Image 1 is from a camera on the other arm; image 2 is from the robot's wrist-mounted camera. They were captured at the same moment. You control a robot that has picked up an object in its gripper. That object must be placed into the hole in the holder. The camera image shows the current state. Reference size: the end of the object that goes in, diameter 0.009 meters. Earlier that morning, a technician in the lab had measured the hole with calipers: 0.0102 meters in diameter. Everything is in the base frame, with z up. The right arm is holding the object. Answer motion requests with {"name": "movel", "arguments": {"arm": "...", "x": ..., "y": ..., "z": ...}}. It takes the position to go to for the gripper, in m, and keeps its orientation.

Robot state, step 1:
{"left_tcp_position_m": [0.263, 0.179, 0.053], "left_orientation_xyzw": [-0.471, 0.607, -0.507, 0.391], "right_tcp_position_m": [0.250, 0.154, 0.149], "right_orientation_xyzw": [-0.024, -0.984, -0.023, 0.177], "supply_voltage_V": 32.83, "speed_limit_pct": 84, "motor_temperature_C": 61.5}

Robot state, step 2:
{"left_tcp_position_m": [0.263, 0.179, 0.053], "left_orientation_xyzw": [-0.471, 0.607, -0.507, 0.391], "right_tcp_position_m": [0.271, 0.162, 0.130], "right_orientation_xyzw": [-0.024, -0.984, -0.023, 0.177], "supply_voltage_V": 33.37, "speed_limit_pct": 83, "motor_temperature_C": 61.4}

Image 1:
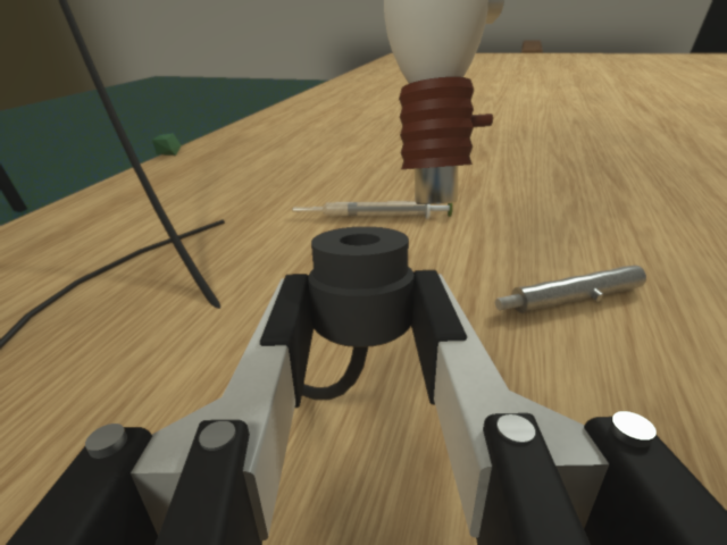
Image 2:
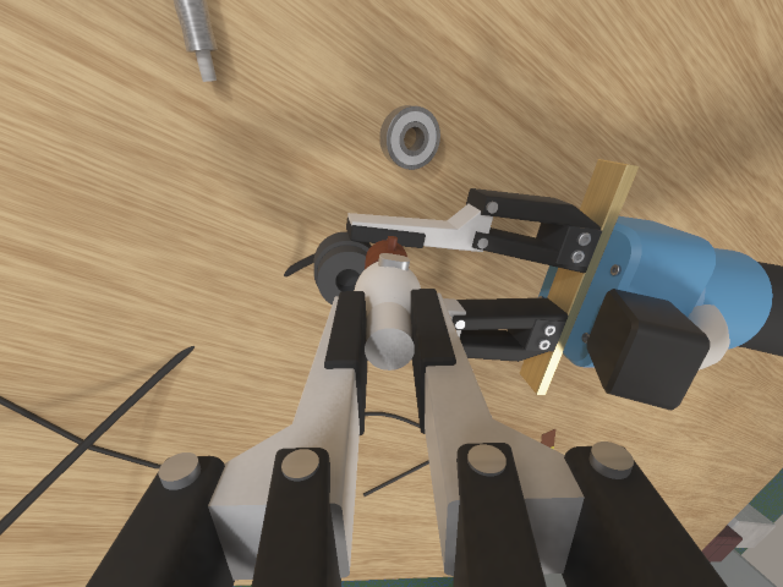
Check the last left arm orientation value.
[-0.471, 0.607, -0.507, 0.391]
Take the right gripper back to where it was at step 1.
{"name": "movel", "arguments": {"arm": "right", "x": 0.250, "y": 0.154, "z": 0.149}}
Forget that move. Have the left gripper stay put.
{"name": "movel", "arguments": {"arm": "left", "x": 0.263, "y": 0.179, "z": 0.053}}
